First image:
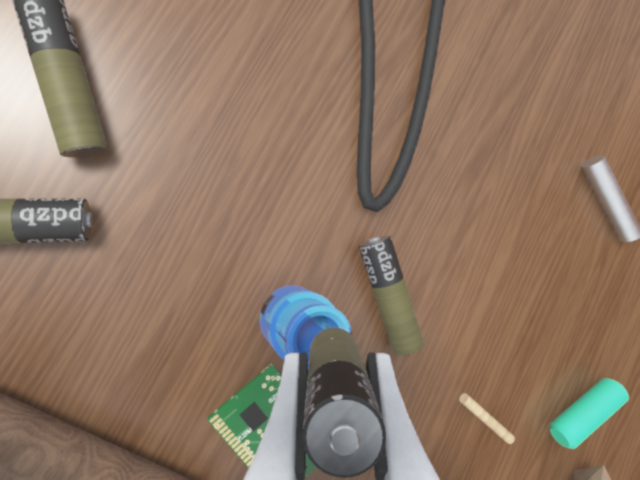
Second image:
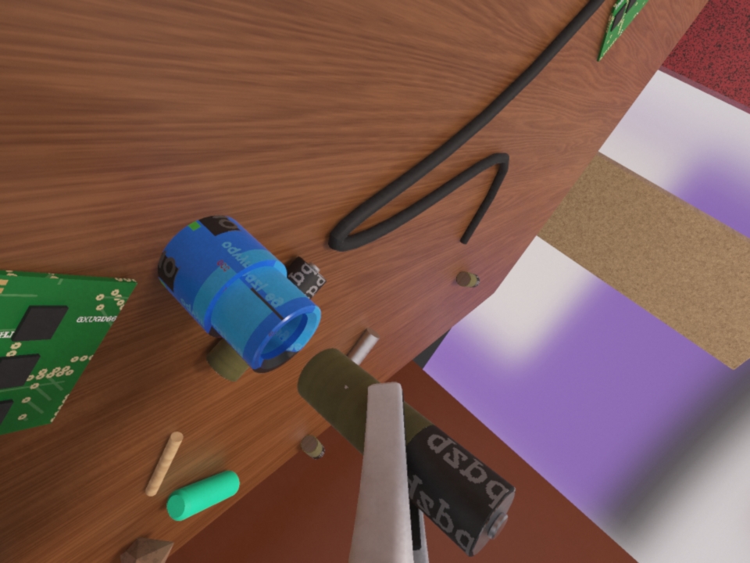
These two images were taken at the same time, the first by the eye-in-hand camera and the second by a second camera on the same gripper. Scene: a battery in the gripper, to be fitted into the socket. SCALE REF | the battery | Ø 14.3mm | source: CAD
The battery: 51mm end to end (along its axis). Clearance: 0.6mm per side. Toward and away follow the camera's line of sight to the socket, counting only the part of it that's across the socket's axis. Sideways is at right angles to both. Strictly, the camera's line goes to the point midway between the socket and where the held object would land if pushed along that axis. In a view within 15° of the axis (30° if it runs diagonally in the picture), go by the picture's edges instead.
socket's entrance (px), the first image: (320, 340)
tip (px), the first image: (333, 350)
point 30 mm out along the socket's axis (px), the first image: (359, 370)
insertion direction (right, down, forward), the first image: [-0.33, -0.01, 0.95]
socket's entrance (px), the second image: (289, 340)
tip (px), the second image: (320, 372)
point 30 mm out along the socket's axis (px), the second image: (373, 425)
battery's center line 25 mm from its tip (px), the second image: (393, 435)
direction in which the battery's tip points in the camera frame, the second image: [-0.70, -0.41, 0.59]
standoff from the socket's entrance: 12 mm
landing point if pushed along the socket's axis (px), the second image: (288, 341)
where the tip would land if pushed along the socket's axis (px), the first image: (320, 340)
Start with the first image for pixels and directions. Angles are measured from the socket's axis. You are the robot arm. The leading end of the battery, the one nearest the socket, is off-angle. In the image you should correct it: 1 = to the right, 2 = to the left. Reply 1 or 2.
2
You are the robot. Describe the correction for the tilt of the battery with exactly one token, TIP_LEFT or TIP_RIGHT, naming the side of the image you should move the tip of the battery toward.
TIP_LEFT
